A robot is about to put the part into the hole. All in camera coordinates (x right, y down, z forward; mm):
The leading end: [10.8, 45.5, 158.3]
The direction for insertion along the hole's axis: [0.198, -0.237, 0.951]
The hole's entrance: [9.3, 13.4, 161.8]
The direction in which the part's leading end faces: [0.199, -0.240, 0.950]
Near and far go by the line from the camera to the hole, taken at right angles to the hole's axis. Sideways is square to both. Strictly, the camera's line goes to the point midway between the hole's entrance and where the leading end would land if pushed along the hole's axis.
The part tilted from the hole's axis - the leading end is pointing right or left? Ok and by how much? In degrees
0 deg

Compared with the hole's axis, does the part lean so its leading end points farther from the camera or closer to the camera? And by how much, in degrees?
0 deg

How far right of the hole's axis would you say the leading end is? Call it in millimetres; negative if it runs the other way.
12.0

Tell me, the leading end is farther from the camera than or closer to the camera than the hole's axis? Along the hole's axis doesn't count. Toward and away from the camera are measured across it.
Farther
